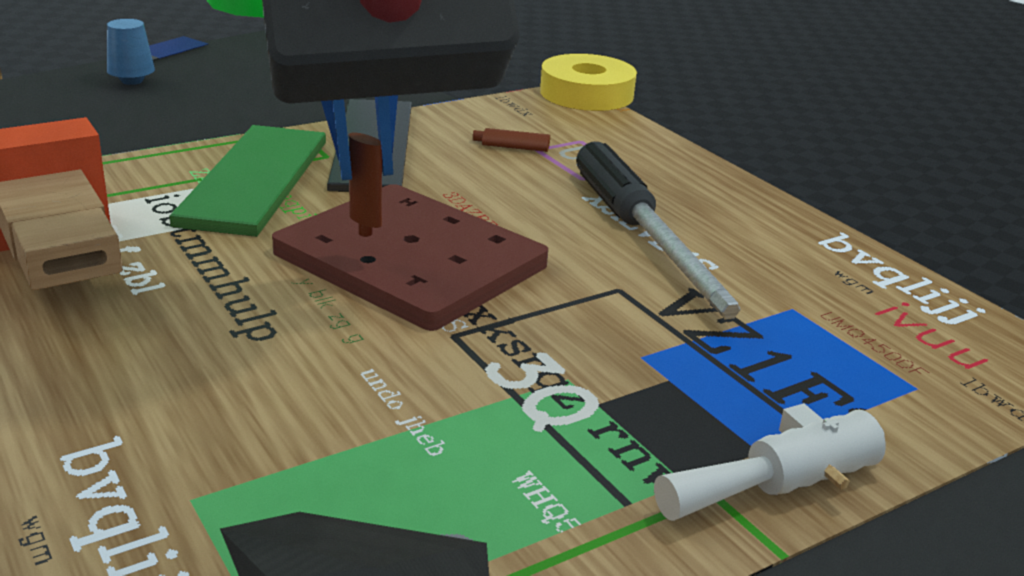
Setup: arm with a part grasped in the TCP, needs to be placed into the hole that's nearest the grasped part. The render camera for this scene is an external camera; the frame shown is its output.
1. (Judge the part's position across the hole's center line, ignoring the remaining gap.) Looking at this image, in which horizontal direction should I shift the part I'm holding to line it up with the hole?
To the right.
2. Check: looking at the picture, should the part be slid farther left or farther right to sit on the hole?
Farther right
